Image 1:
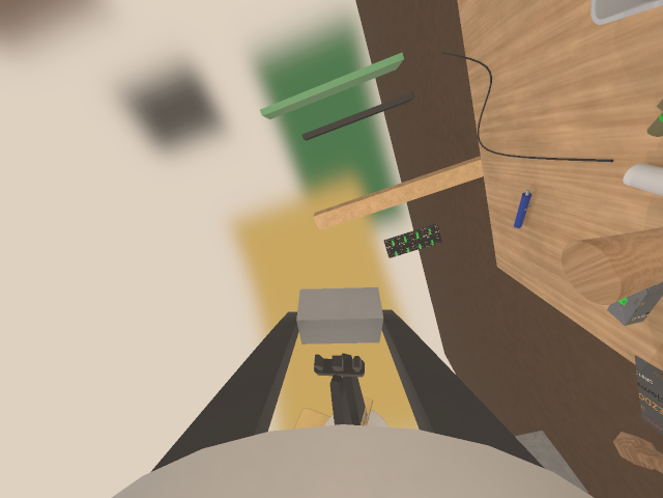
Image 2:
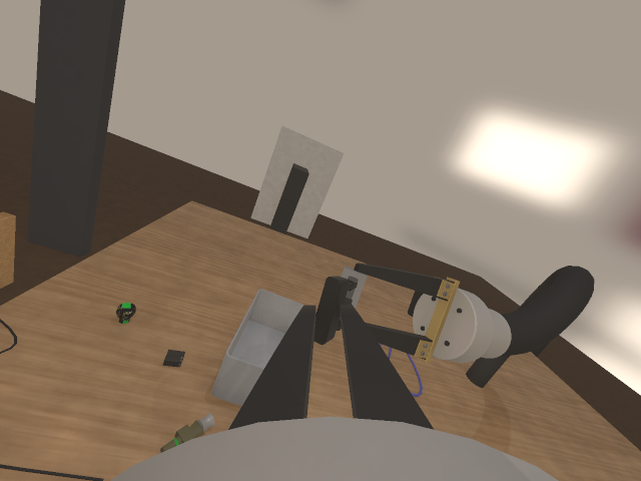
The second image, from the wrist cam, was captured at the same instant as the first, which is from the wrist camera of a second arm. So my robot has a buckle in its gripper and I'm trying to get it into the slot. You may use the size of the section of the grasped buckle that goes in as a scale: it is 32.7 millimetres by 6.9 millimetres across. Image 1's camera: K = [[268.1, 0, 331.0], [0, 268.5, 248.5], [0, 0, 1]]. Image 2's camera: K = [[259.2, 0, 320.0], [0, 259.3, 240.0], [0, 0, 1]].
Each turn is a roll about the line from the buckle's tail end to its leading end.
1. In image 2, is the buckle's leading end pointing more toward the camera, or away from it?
Away
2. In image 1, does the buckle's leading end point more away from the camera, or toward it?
Toward
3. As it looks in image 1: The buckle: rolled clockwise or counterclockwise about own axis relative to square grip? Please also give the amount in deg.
Counterclockwise, 19 degrees
